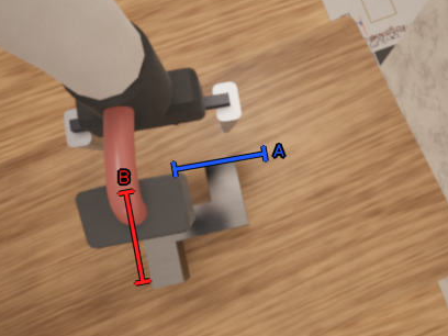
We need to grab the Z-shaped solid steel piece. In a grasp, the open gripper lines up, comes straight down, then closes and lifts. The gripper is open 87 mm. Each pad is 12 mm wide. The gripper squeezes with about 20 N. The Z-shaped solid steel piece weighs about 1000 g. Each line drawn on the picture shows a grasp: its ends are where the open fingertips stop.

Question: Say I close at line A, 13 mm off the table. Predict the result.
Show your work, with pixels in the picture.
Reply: Open fingertips: (174, 169) and (264, 153)
Way in: clear.
The fingers overlap it by 15 mm from their tips.
Width at the pads: 27 mm
Once gripped, the pads press on it head-on.
Weight: about 1000 g
Center of mass: (196, 221), 60 mm horizontally from the middle of where it's gripped
That's more twist than the pads can resist.
Answer: It swings in the fingers, since they grip too far from its center of mass.
